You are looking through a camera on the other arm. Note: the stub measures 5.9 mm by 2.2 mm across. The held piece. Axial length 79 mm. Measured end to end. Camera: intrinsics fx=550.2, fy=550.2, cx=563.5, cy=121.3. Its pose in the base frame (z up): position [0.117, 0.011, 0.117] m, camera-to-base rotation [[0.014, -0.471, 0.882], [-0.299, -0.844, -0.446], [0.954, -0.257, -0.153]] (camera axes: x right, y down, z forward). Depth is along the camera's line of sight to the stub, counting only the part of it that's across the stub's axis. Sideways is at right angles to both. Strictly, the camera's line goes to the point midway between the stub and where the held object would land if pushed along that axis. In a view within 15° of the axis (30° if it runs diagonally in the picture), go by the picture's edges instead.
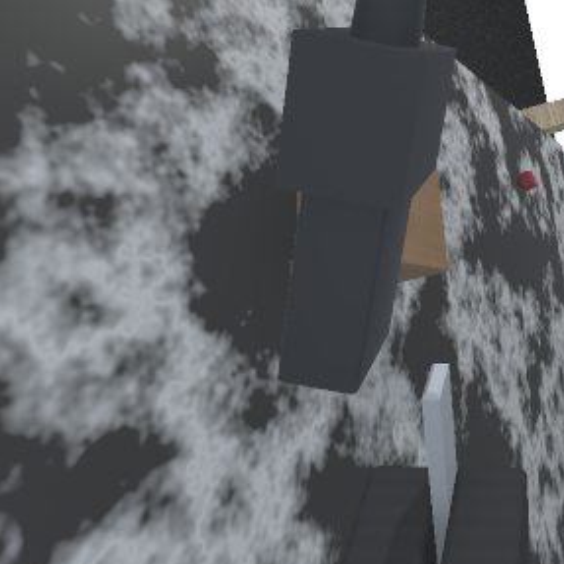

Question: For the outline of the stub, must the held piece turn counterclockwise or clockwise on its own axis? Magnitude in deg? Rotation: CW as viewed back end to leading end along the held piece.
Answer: 0°
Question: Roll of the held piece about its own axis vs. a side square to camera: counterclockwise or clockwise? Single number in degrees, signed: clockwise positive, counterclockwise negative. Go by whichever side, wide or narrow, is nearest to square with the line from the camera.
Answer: +16
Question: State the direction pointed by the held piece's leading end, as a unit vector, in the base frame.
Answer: [-0.30, -0.83, -0.47]
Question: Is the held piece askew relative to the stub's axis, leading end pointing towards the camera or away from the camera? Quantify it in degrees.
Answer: 4° towards
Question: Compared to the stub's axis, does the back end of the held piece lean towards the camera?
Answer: no
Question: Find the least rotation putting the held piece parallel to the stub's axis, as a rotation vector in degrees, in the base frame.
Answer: [-11, -1, 9]
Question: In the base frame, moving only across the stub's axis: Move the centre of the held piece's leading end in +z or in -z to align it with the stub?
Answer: +z
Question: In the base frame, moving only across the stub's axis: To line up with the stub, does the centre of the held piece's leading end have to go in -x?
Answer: no
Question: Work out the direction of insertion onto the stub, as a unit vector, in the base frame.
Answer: [-0.15, -0.94, -0.30]
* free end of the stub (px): (435, 377)
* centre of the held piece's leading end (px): (337, 355)
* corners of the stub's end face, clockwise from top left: (435, 363), (443, 363), (435, 392), (426, 392)
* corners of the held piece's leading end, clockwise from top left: (323, 320), (390, 332), (355, 397), (274, 383)
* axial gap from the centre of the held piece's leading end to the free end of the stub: 0.0069 m
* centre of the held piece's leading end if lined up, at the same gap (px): (431, 333)
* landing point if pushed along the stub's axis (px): (345, 400)
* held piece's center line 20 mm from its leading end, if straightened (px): (313, 203)
